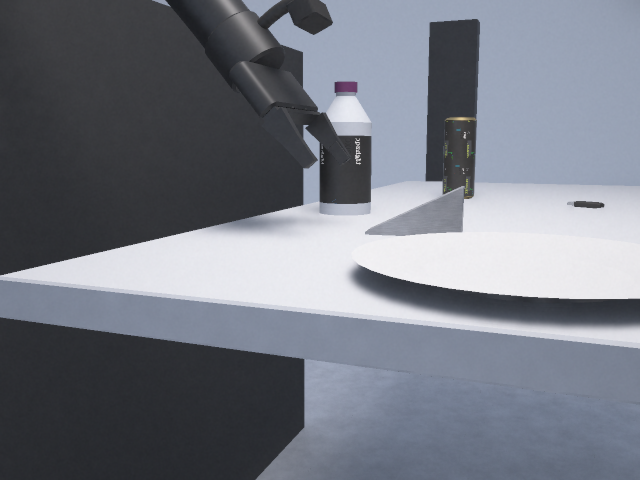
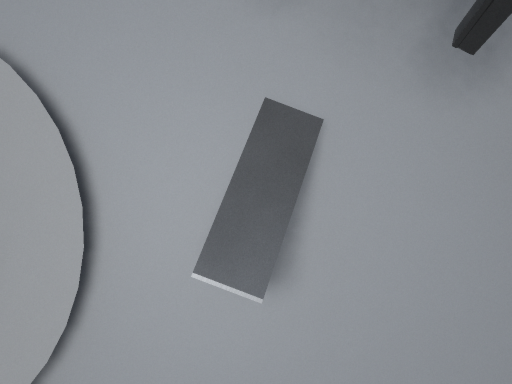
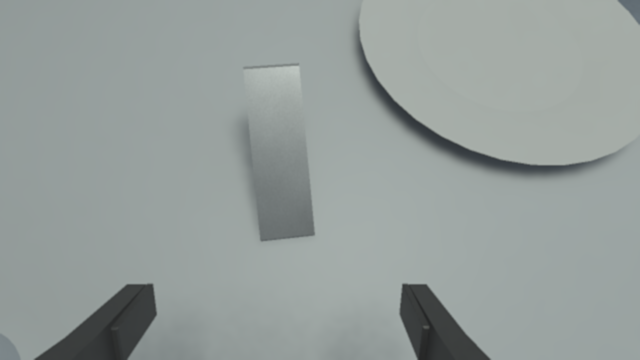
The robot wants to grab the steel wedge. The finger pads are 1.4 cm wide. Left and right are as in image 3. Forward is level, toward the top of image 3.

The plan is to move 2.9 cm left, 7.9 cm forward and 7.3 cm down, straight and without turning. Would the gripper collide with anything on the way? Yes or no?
Yes

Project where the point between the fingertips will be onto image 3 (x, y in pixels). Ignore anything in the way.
(250, 185)
